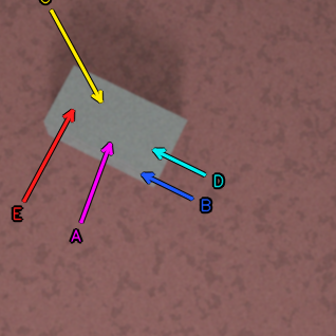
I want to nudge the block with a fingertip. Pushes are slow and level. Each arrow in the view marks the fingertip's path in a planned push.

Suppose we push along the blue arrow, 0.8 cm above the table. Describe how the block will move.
It slides, and turns clockwise by about 20° (seen from above).
